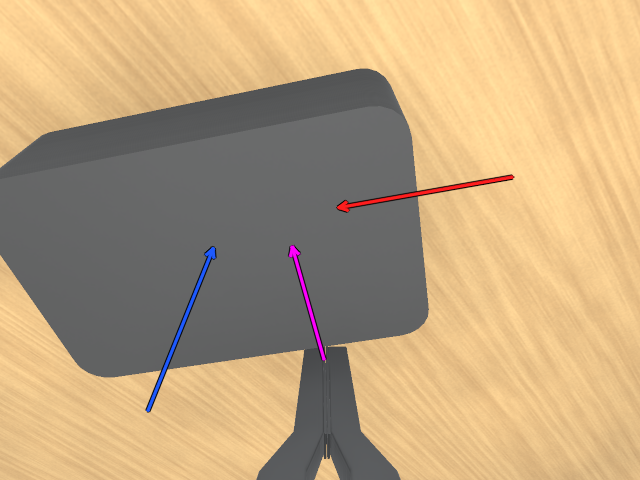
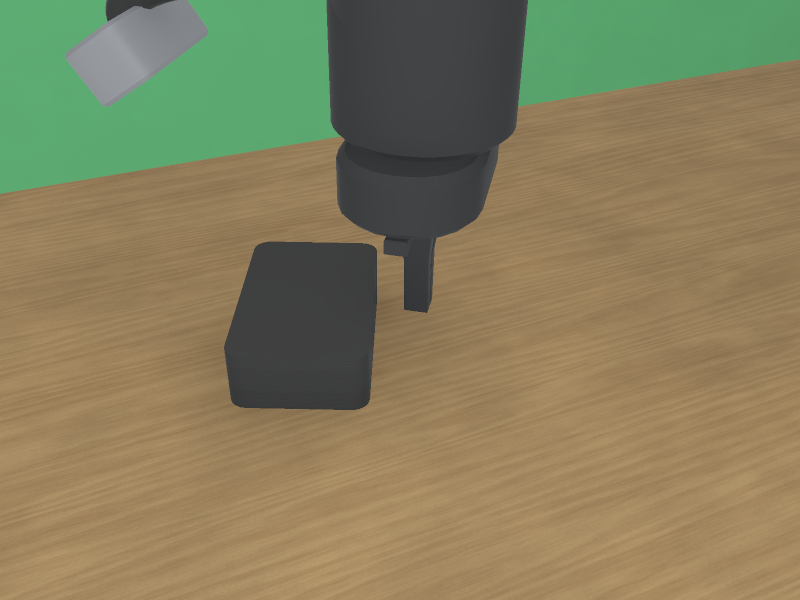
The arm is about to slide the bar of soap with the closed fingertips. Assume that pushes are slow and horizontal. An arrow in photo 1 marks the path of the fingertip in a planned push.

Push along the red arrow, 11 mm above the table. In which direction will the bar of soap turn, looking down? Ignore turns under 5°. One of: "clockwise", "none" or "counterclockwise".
none

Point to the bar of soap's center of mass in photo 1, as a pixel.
[226, 234]
